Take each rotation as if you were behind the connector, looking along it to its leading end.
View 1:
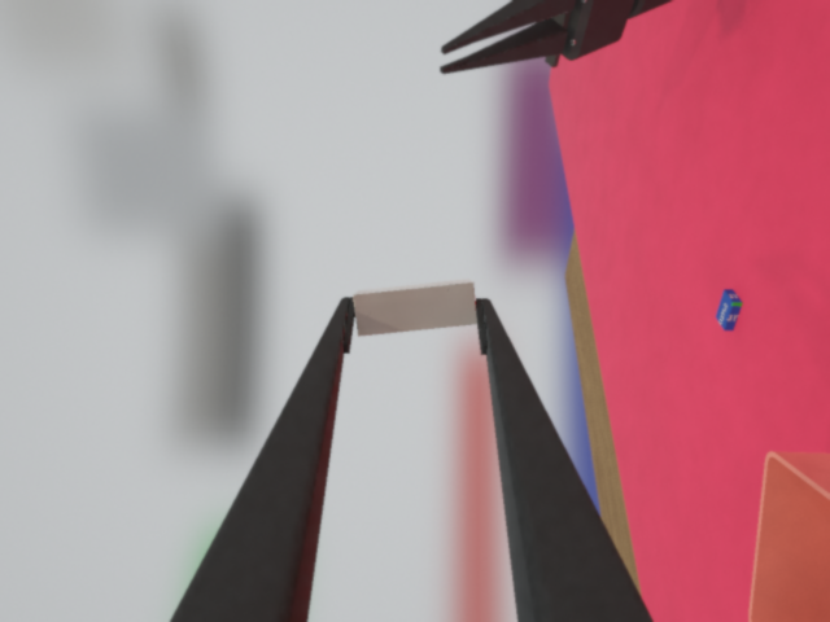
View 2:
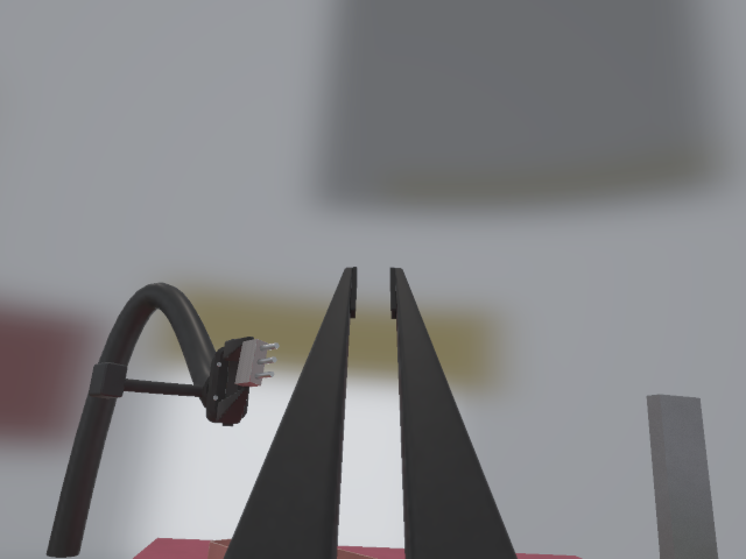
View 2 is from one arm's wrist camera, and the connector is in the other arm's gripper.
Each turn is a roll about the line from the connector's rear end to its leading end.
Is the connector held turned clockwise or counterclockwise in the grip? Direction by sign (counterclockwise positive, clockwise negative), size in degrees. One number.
7
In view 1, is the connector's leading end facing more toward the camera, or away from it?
Away
